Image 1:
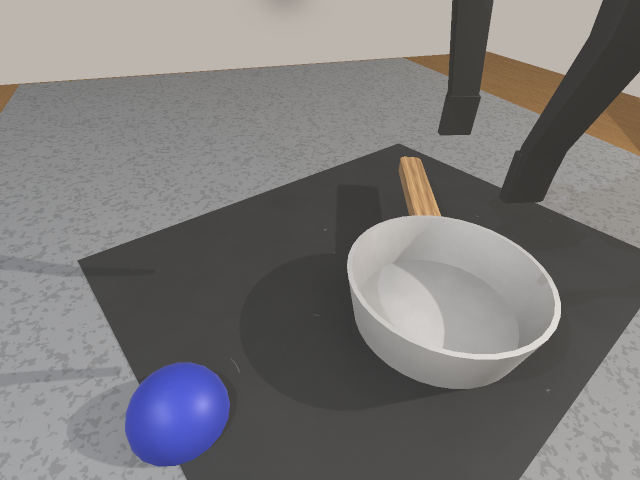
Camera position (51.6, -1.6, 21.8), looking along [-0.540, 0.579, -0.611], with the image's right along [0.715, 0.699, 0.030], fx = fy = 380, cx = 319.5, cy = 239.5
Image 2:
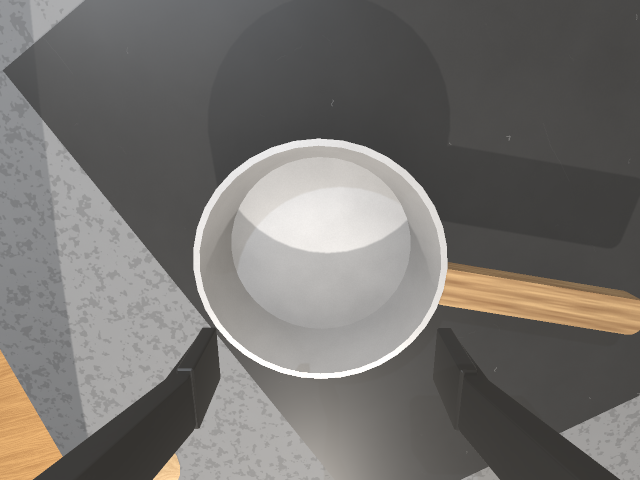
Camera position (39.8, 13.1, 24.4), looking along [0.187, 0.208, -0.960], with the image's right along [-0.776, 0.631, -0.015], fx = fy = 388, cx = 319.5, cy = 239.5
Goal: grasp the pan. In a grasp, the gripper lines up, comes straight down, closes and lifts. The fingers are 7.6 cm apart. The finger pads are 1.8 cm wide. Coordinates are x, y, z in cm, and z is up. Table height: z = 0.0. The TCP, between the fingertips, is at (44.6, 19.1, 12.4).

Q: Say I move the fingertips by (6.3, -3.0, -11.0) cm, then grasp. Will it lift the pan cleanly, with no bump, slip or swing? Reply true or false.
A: false

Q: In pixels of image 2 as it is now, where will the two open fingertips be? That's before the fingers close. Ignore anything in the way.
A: (160, 279) and (279, 279)

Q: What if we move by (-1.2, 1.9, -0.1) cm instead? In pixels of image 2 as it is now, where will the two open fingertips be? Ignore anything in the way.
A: (279, 368) and (491, 369)

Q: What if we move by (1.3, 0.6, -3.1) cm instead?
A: (226, 340) and (399, 340)

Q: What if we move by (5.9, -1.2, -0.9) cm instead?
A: (94, 401) and (285, 403)

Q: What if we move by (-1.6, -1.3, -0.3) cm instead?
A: (229, 298) and (448, 298)
